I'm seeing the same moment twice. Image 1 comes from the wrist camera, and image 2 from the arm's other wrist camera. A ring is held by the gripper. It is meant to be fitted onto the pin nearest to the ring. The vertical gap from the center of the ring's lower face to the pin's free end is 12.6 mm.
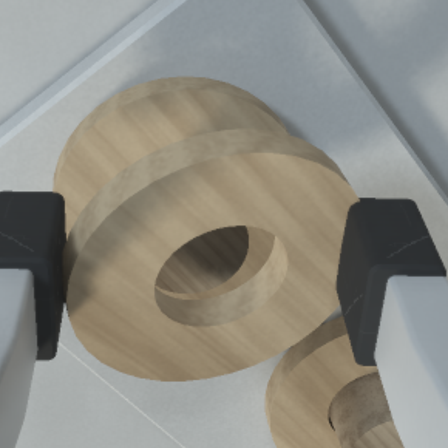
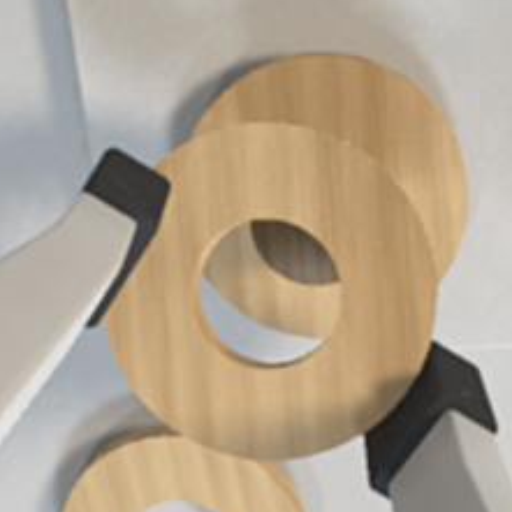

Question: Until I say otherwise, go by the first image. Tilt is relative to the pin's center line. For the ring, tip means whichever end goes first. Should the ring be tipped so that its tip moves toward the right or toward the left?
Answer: Its tip should move toward the right.
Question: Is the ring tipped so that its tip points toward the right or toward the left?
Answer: Its tip points toward the left.
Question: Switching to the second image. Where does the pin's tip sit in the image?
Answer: [314, 223]
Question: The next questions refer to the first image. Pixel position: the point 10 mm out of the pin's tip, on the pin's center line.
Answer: [201, 283]
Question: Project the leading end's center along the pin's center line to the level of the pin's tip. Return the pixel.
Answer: [197, 207]
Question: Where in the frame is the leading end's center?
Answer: [210, 251]
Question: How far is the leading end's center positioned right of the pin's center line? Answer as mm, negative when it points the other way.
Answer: +2.6
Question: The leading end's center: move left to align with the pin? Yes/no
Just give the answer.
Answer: Yes
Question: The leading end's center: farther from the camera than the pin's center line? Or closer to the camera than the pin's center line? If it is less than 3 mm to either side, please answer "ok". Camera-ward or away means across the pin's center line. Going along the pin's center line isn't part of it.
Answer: Closer
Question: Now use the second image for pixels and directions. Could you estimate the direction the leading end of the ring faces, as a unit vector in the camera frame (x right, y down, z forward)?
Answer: [0.13, -0.11, 0.99]
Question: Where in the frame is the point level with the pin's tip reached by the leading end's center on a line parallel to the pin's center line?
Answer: [282, 263]
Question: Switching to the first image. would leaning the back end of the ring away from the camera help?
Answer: no
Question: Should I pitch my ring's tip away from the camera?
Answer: Yes.
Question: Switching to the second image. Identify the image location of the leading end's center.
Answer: [272, 289]
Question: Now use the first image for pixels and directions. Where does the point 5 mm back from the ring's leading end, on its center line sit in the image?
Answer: [220, 275]
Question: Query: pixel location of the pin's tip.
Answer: [192, 247]
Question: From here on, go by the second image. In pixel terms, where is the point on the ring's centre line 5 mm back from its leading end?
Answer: [266, 293]
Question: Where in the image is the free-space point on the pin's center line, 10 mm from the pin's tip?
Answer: [308, 242]
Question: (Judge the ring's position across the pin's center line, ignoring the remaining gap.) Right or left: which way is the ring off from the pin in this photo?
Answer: It's off to the left.
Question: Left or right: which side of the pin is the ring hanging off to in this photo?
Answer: left
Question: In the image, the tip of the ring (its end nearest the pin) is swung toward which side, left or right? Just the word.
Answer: right
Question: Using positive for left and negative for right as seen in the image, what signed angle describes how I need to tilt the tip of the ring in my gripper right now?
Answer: 5°
